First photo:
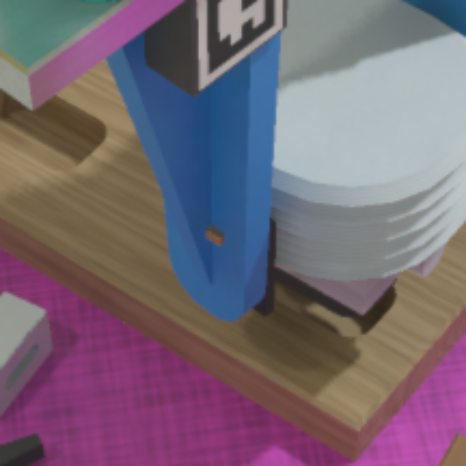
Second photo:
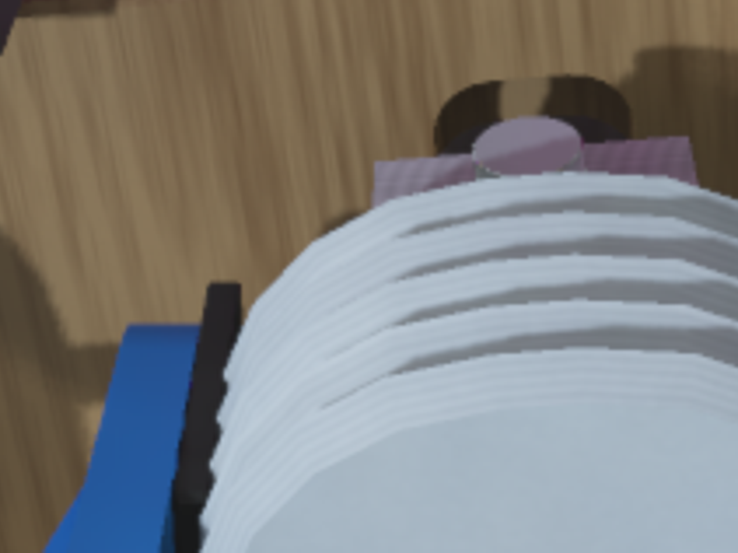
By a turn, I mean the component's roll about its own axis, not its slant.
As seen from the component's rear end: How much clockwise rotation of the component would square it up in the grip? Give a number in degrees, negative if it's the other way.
6
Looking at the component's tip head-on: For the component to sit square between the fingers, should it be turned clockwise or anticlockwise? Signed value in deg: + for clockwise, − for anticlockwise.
-6
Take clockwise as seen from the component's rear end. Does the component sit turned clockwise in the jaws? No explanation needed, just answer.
No
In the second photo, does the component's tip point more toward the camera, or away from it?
Away
